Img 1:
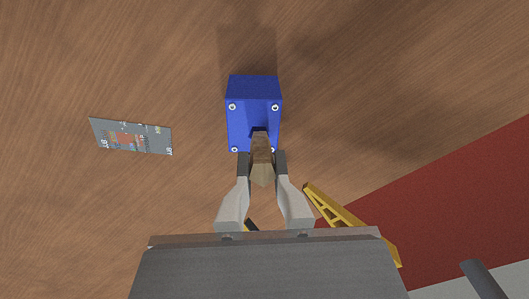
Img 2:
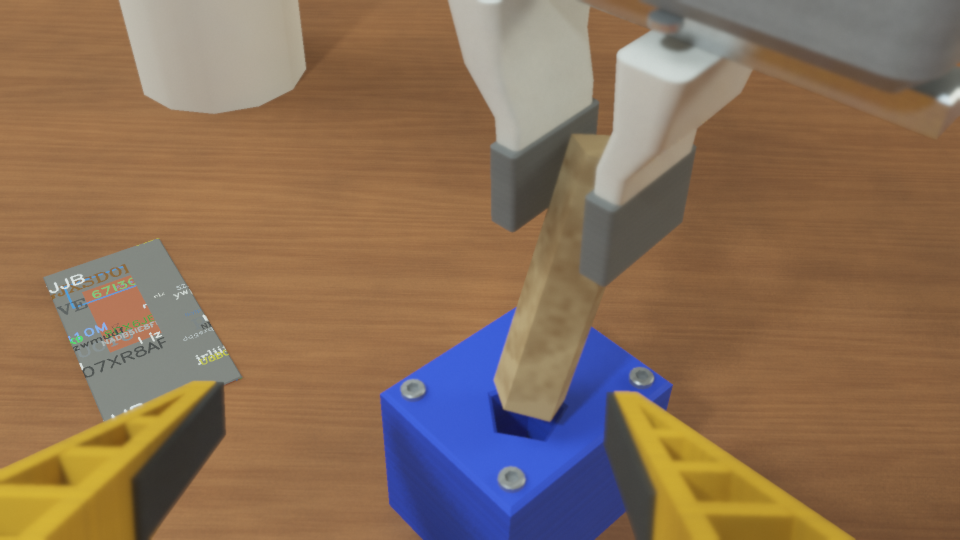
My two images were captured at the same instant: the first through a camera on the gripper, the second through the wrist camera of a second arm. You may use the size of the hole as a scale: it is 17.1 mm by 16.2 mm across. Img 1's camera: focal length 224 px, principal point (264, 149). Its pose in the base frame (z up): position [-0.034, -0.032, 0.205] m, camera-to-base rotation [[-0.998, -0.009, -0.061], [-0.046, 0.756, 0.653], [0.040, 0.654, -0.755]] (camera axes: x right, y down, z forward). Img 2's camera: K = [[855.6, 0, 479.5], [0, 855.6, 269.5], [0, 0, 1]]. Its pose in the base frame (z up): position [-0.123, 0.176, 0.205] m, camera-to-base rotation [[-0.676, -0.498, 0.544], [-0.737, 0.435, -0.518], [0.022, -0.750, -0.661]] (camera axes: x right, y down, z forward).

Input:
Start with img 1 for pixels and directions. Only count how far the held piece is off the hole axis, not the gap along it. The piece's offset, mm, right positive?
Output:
1.0 mm

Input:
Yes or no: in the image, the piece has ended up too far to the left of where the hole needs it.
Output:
No

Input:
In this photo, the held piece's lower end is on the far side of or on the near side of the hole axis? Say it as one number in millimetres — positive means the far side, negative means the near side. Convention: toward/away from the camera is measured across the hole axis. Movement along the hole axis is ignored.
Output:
0.8

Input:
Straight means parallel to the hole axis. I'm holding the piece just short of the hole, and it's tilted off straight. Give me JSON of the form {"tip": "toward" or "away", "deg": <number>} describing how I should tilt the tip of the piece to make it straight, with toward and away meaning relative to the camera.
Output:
{"tip": "toward", "deg": 18.2}

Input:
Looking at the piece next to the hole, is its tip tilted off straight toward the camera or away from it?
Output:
Its tip is tilted off away from the camera.

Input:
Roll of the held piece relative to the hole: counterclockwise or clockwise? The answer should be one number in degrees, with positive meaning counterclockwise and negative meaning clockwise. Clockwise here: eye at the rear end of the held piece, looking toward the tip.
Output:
3.9
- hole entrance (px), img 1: (258, 134)
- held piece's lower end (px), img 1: (260, 139)
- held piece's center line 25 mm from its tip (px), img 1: (261, 151)
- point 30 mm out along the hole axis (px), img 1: (259, 158)
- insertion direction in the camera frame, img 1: [-0.04, -0.65, 0.76]
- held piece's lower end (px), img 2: (528, 396)
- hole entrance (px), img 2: (525, 409)
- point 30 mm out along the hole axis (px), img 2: (534, 314)
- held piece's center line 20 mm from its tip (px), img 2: (554, 321)
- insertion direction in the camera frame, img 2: [-0.02, 0.75, 0.66]
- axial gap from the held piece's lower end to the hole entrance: 6.1 mm
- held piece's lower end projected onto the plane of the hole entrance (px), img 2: (527, 413)
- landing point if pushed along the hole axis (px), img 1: (259, 134)
